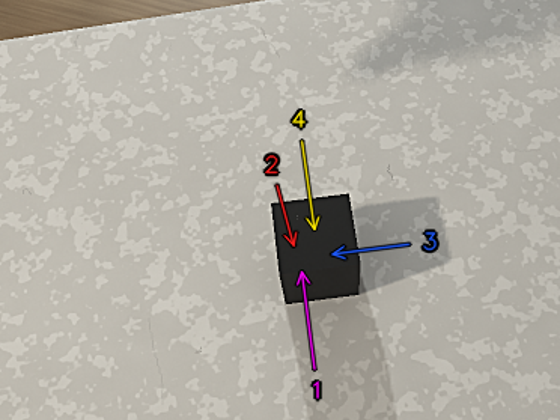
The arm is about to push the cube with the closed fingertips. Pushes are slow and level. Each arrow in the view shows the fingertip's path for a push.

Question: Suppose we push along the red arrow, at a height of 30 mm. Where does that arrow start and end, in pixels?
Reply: From [277, 185] to [293, 245]

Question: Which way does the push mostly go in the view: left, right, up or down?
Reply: down

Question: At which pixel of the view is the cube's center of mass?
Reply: [316, 250]

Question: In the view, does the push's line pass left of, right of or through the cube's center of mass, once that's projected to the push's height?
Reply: Left of it

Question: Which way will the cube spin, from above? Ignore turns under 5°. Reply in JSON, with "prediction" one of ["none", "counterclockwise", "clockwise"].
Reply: {"prediction": "counterclockwise"}
